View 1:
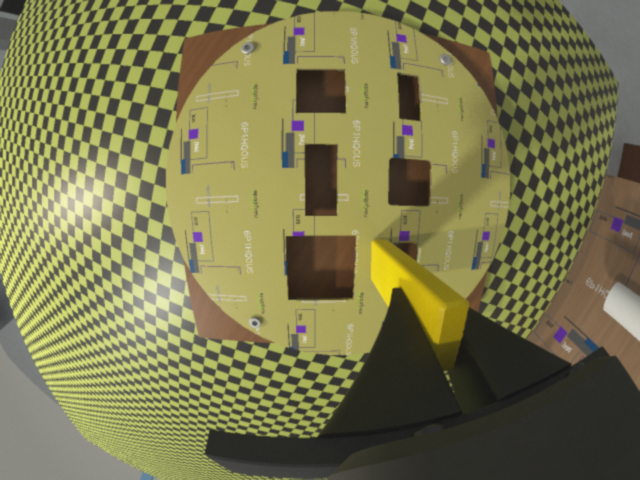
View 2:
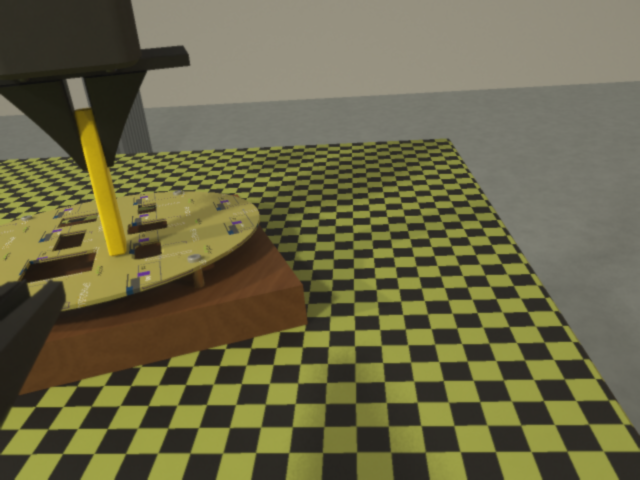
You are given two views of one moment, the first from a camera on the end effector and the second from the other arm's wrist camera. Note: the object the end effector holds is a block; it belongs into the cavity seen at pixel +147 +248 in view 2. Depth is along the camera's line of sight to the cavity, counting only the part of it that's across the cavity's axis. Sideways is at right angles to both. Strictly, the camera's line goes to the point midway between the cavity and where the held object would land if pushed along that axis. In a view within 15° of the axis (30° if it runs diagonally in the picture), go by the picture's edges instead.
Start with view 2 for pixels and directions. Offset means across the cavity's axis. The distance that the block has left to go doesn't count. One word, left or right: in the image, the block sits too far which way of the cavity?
left
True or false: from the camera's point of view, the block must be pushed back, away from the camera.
False
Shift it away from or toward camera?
Toward
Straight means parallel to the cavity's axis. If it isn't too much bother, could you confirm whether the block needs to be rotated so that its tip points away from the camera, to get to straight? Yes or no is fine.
Yes
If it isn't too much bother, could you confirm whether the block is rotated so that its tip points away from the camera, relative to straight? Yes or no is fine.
No
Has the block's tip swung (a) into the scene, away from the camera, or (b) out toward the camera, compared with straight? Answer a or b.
b
